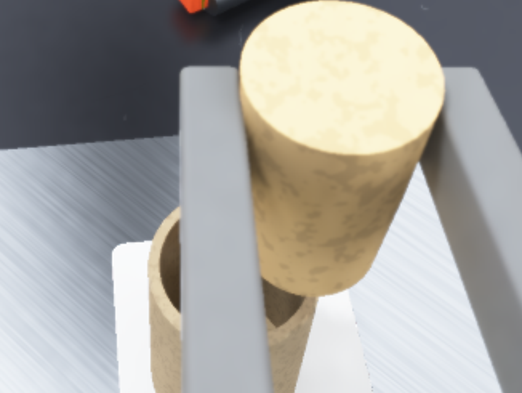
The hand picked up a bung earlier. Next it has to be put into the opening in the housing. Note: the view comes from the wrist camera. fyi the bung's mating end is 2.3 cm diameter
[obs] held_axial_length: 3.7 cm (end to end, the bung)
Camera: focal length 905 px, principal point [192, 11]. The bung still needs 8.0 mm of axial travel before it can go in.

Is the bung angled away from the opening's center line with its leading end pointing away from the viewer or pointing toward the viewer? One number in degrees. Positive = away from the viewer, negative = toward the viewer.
-1
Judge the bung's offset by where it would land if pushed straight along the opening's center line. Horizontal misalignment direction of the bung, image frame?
right
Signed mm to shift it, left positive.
10.1 mm
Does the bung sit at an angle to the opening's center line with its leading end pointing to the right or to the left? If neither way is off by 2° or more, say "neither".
neither
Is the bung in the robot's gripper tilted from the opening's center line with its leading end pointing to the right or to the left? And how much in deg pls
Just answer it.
0°
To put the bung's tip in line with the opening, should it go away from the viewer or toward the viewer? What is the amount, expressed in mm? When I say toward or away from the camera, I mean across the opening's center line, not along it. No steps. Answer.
Toward, 3.0 mm
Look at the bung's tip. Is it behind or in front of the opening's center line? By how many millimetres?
Behind, 3.0 mm
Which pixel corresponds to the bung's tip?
[308, 232]
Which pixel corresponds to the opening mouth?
[235, 264]
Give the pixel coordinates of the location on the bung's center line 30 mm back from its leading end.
[334, 105]
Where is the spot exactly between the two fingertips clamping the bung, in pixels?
[326, 104]
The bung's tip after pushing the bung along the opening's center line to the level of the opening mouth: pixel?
[302, 259]
